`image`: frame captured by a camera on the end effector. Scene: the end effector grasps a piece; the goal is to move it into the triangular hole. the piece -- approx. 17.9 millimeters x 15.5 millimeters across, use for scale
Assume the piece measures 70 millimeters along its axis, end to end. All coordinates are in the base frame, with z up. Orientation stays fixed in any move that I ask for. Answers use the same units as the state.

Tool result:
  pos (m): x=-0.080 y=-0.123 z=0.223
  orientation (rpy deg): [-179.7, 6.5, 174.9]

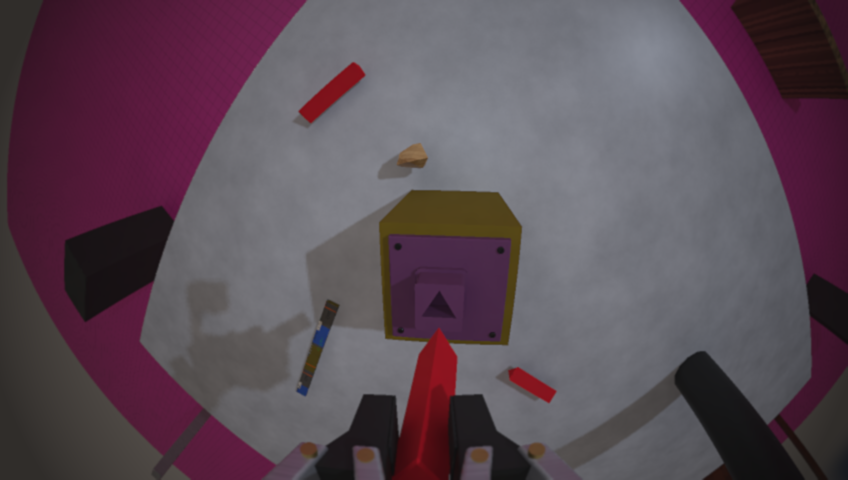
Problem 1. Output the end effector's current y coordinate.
-0.123 m
